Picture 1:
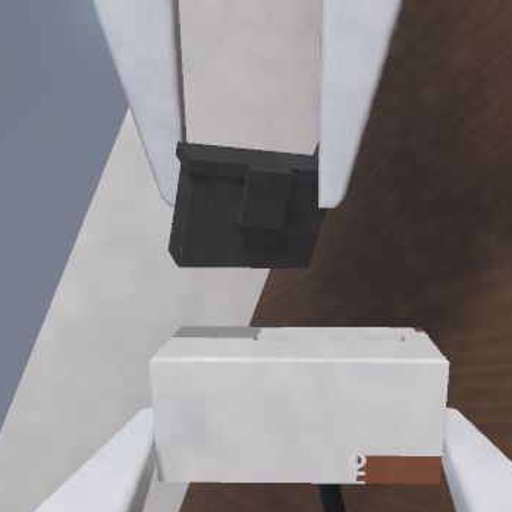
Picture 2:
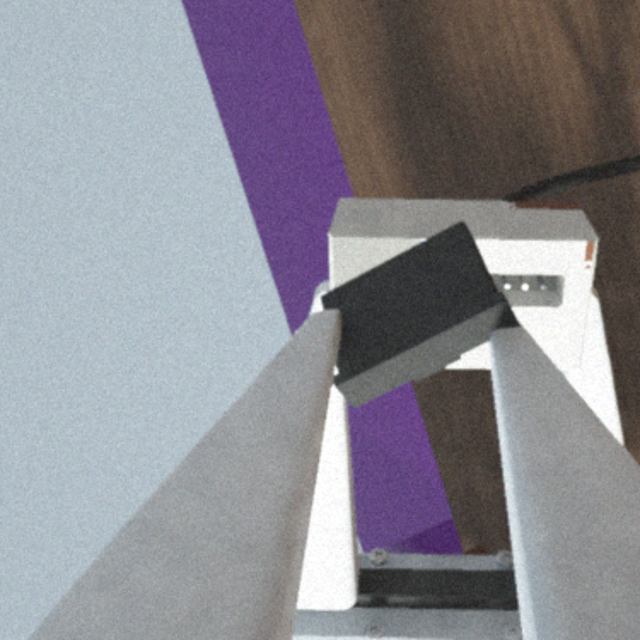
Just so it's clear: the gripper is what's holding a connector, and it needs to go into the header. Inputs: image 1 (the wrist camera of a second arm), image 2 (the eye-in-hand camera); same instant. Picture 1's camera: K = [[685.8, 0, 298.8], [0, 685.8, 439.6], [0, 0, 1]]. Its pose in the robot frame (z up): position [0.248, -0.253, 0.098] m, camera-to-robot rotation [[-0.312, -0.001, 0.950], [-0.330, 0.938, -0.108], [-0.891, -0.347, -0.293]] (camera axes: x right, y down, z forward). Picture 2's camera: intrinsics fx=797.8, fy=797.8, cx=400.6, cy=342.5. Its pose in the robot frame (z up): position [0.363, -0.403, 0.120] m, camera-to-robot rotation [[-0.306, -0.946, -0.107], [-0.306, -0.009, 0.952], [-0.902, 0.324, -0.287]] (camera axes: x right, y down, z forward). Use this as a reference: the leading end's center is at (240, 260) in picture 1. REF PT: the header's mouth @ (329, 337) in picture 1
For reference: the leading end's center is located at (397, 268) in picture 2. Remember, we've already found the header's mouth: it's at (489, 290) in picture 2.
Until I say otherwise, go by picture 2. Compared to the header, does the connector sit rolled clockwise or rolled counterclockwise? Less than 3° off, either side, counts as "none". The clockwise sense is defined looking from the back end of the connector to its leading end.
counterclockwise
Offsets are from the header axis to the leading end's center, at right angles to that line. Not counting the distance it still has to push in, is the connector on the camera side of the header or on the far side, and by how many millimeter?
On the camera side, 9.4 mm.
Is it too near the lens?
Yes
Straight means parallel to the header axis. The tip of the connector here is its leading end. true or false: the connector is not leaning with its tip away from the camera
true
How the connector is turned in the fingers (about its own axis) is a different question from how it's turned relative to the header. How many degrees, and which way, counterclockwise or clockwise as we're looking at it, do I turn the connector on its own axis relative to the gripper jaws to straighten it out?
26 degrees clockwise
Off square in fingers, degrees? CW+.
-26°
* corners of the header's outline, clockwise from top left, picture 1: (255, 333), (401, 334), (406, 341), (253, 340)
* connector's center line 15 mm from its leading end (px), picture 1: (260, 173)
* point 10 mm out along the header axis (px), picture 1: (330, 274)
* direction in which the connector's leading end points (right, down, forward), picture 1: [-0.26, 0.72, 0.64]
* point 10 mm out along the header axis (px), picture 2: (494, 315)
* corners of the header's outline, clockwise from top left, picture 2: (415, 271), (566, 274), (562, 307), (414, 304)
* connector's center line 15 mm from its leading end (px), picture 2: (422, 342)
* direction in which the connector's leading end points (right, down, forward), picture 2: [-0.23, -0.73, 0.64]
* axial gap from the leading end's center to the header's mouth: 11.4 mm
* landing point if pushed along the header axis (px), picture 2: (399, 242)
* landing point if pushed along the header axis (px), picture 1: (242, 327)
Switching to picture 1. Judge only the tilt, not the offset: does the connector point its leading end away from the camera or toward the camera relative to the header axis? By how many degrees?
away, 22°
